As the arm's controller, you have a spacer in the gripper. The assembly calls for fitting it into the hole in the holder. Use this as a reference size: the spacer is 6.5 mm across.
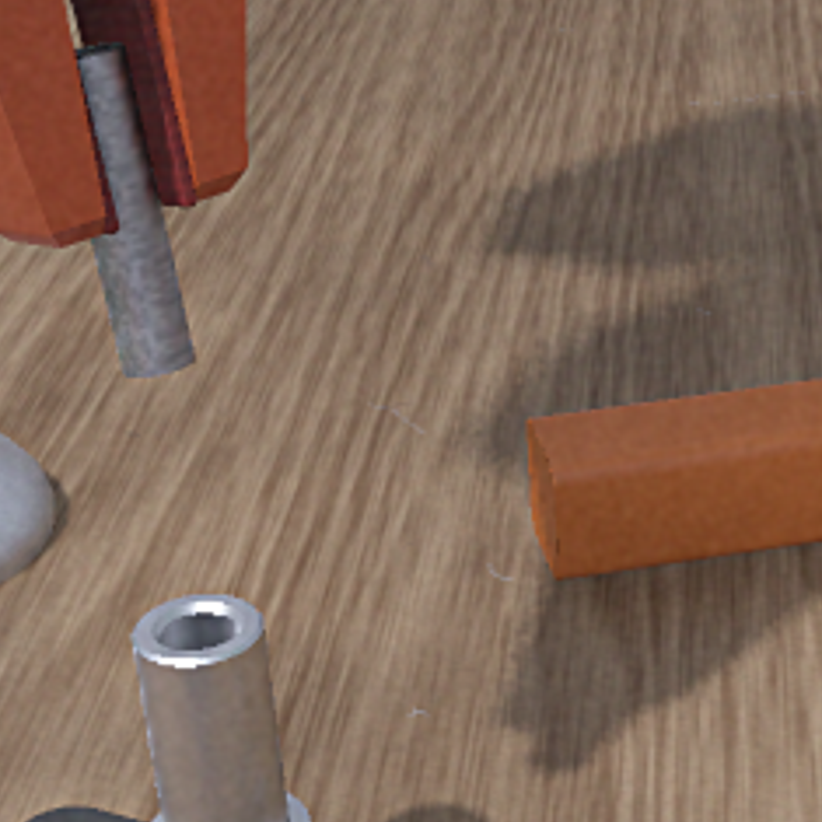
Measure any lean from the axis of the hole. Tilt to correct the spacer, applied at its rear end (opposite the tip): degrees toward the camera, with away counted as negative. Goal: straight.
10°

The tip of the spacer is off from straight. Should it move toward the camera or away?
away

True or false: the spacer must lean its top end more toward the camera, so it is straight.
True

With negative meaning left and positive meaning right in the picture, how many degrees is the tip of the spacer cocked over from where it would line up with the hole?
5°

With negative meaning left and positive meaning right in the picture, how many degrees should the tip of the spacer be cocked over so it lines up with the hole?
-5°
